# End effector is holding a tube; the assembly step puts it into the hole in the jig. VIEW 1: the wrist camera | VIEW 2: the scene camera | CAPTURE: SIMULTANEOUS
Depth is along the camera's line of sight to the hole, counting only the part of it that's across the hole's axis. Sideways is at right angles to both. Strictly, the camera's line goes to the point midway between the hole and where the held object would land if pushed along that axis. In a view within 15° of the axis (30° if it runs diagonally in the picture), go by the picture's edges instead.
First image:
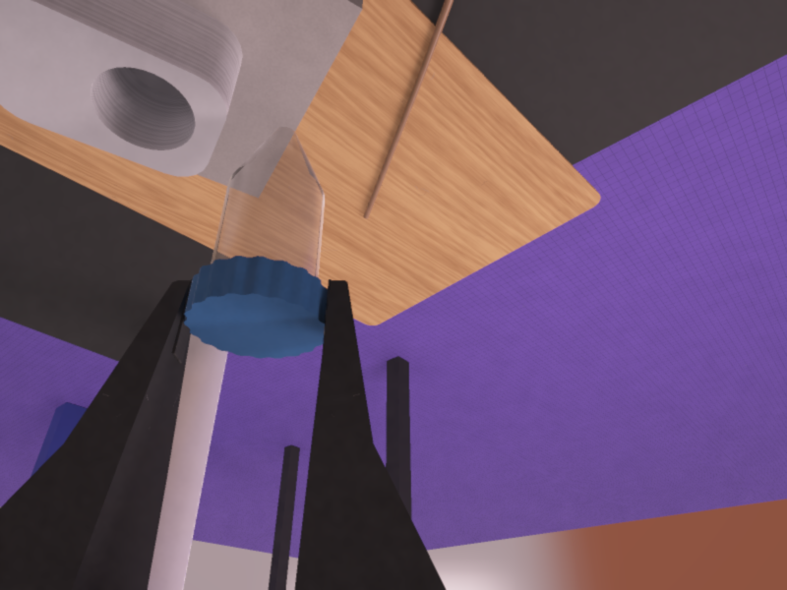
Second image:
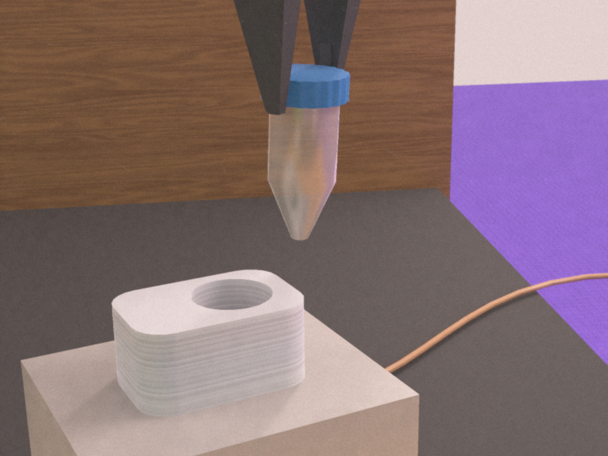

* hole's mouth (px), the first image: [144, 111]
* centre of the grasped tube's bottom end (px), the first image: [285, 135]
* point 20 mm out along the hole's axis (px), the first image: [124, 158]
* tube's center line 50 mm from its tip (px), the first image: [263, 284]
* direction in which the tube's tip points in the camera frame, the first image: [0.00, -0.85, 0.52]
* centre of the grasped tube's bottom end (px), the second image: [299, 237]
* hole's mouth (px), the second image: [231, 293]
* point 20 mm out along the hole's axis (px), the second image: [229, 238]
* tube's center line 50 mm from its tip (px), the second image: [304, 105]
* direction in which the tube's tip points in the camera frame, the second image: [-0.04, 0.94, 0.34]
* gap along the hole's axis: 8 mm
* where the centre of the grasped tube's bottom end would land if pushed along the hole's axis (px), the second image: [299, 258]
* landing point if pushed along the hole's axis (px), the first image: [289, 116]

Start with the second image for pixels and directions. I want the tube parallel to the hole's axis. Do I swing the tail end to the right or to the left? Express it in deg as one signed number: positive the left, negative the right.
3

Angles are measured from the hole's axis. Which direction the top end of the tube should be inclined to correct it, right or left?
It should be inclined to the left.

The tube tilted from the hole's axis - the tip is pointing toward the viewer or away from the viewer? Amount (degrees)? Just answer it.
away, 2°

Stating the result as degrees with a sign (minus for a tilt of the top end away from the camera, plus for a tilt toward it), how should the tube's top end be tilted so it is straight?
-2°

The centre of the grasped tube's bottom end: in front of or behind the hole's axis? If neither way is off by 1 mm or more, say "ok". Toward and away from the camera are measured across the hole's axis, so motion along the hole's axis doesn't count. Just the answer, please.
behind

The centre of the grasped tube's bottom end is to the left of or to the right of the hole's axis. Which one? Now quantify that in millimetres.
right, 25 mm

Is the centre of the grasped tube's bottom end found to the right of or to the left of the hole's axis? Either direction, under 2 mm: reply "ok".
right

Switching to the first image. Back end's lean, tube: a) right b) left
a
